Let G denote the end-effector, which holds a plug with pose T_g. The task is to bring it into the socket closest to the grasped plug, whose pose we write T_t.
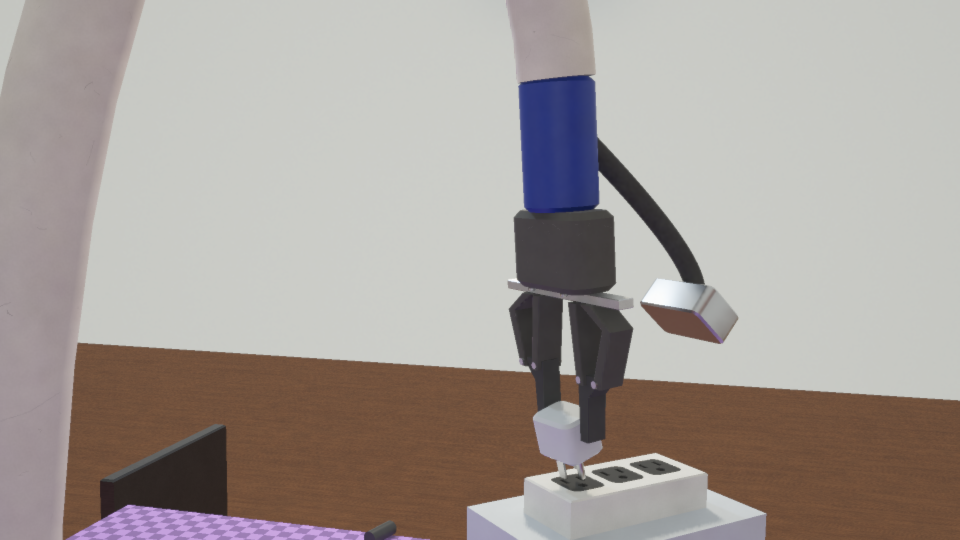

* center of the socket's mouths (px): (577, 482)
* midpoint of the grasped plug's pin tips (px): (576, 475)
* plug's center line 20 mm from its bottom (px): (570, 448)
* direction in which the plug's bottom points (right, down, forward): [0.21, 0.95, 0.25]
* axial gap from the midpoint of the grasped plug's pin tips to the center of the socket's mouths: 0.51 cm
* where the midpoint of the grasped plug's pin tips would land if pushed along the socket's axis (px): (576, 483)
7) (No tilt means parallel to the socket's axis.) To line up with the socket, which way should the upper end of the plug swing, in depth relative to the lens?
Away from the lens
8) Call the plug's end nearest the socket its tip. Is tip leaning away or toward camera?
away
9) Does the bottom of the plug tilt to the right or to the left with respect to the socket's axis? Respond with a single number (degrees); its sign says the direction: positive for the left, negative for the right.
-12
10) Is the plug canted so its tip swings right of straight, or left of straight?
Right
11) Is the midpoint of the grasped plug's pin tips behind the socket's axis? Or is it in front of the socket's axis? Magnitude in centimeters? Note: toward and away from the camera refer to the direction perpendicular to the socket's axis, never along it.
in front, 0.28 cm
